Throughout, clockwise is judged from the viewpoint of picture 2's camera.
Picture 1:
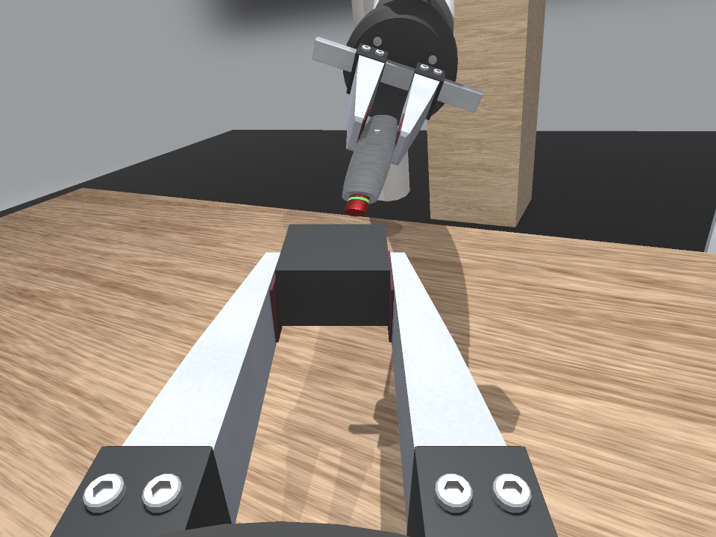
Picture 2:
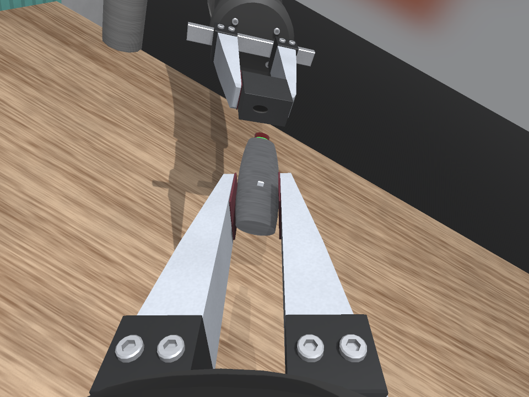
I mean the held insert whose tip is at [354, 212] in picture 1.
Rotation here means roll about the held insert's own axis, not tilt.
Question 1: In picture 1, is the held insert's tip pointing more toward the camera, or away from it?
toward
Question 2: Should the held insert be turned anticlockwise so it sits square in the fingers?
yes
